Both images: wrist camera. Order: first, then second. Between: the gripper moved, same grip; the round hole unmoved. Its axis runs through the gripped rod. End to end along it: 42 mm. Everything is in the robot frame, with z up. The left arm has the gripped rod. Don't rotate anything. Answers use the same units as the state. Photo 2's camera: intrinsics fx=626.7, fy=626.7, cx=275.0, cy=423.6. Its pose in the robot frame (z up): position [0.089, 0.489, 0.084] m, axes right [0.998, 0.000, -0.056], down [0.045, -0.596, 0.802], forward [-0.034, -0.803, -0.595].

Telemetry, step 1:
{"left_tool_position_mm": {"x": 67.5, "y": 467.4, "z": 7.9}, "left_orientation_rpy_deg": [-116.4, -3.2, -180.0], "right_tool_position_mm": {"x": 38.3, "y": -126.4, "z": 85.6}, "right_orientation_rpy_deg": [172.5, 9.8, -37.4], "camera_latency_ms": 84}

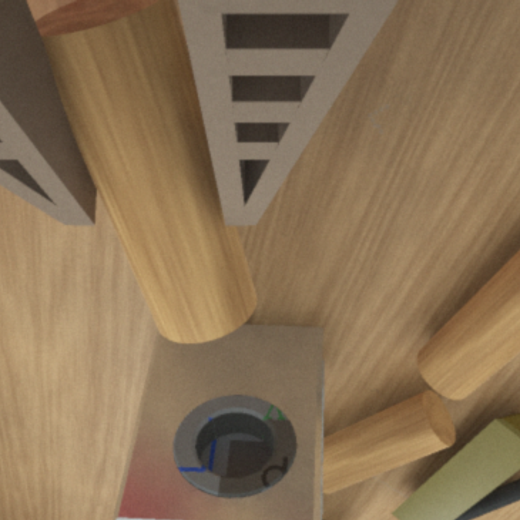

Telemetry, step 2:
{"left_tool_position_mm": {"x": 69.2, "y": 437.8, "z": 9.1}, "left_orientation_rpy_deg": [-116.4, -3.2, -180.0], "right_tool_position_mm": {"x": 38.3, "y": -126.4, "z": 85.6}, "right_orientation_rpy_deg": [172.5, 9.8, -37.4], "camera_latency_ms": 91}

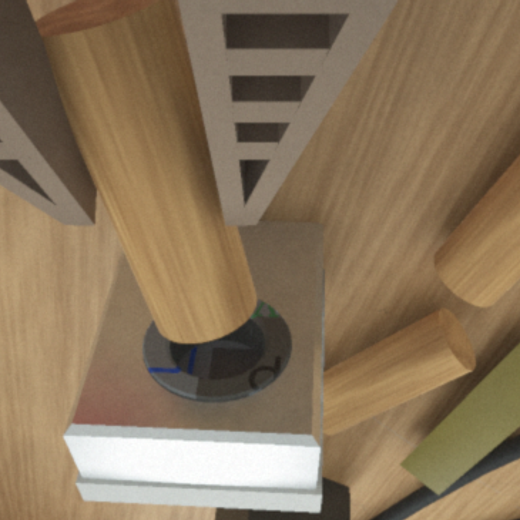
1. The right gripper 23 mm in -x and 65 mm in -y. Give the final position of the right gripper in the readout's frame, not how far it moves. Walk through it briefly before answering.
Now at {"x": 38.3, "y": -126.4, "z": 85.6}
Move by {"x": -23.0, "y": -65.0, "z": 0.0}
x: 38.3 - 23.0 = 15.3
y: -126.4 - 65.0 = -191.4
z: 85.6 + 0.0 = 85.6
Answer: {"x": 15.3, "y": -191.4, "z": 85.6}

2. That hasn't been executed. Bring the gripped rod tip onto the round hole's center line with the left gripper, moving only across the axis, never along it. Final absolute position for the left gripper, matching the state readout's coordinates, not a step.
{"x": 69.7, "y": 437.8, "z": 5.5}
